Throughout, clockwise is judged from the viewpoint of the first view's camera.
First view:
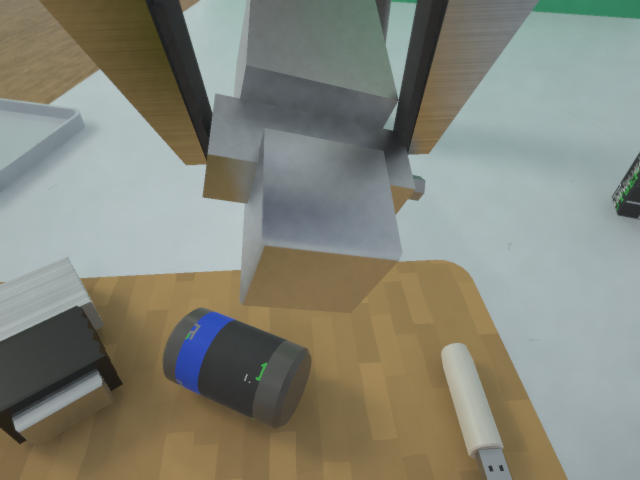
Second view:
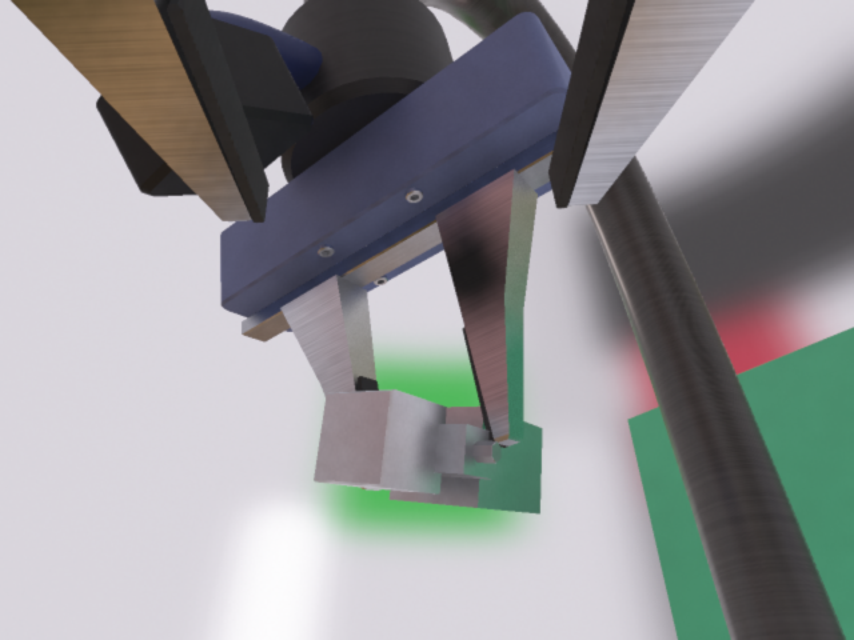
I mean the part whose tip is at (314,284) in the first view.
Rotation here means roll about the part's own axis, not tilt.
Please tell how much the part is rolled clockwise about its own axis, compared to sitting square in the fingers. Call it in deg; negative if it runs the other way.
+18.0
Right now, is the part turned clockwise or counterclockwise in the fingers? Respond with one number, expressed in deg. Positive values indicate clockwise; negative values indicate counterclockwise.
+18.0
